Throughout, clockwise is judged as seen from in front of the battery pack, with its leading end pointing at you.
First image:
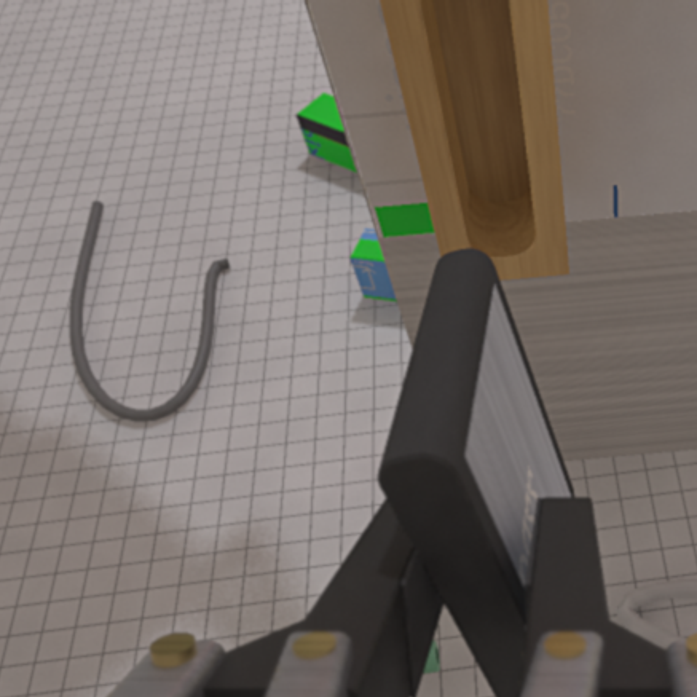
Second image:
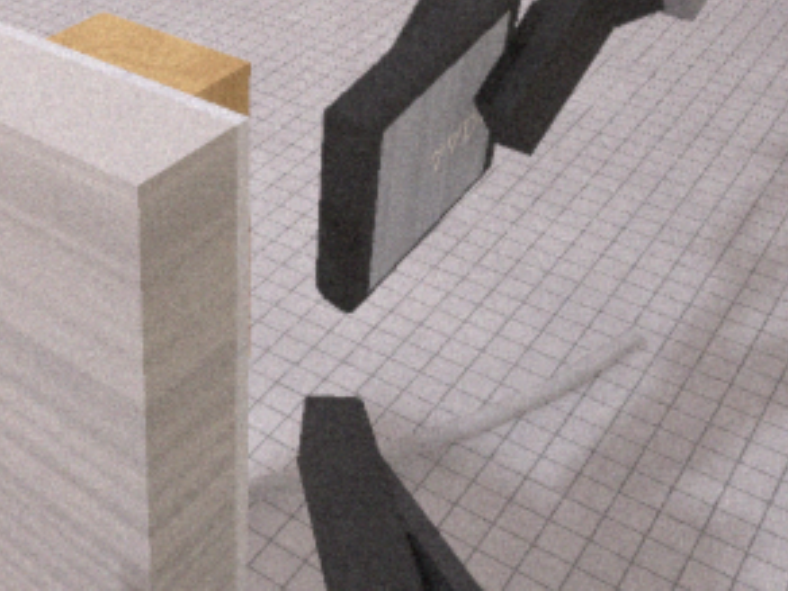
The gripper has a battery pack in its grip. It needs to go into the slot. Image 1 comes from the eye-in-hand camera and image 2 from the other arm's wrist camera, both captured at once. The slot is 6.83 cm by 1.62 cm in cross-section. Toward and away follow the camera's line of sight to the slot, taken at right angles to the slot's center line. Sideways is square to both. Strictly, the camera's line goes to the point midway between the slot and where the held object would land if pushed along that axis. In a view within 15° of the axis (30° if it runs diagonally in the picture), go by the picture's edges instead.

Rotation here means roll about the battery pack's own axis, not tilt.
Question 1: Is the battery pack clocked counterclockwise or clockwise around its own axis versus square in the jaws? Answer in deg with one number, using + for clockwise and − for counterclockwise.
14

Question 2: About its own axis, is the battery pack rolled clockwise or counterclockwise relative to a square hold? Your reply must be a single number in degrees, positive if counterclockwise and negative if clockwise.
-14
